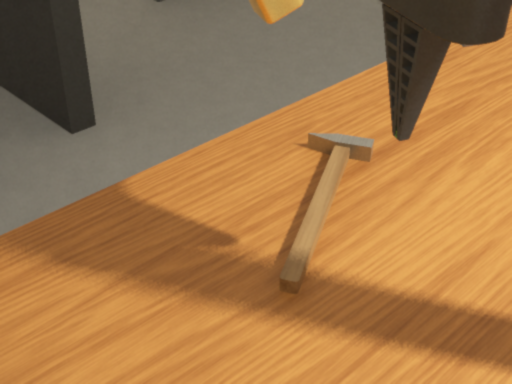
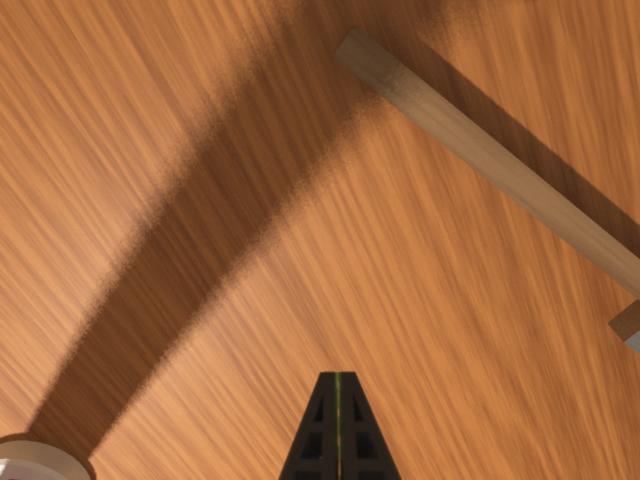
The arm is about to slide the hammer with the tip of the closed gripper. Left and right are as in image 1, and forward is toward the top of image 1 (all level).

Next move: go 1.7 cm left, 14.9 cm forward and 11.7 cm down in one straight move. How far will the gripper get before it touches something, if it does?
All the way
